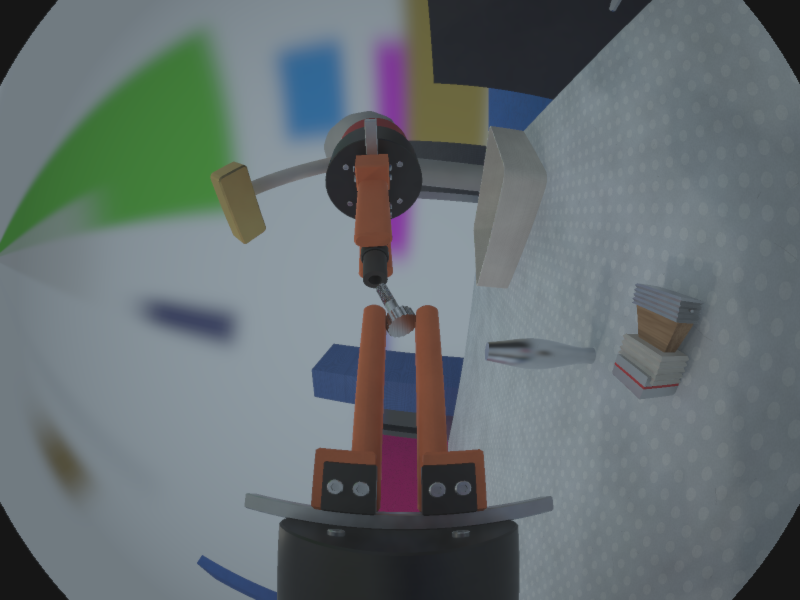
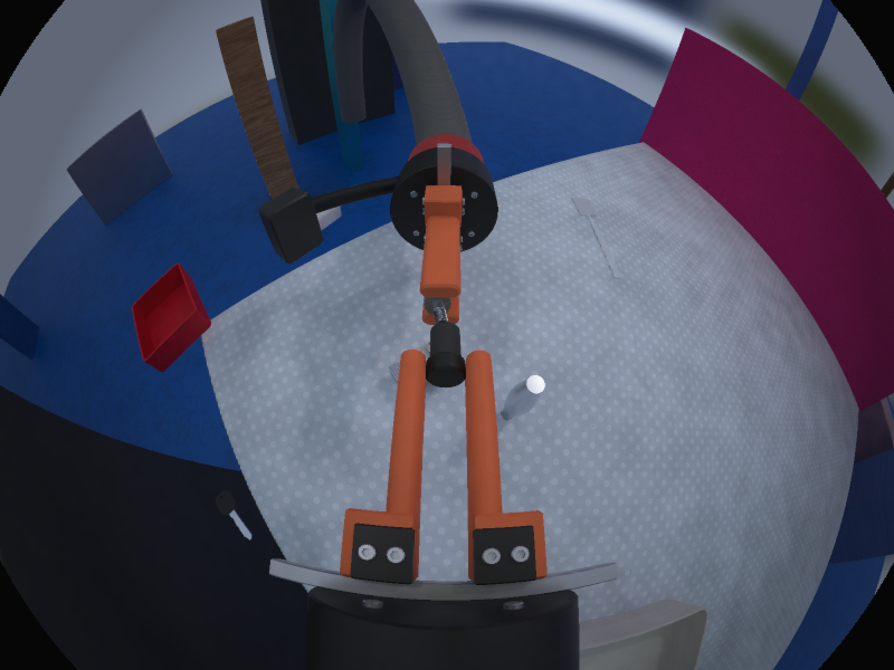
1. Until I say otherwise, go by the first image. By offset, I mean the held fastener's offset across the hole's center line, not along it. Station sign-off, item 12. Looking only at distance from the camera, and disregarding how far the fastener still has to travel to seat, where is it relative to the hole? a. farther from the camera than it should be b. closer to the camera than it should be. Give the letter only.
b

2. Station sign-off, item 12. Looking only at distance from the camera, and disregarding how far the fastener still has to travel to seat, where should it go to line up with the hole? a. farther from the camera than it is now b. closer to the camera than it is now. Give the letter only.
a

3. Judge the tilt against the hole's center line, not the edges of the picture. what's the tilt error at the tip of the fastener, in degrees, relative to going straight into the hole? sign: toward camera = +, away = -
-7°

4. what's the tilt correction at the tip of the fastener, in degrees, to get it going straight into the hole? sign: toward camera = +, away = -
+7°

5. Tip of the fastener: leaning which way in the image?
Left

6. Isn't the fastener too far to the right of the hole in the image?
Yes

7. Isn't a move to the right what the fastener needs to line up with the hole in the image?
No
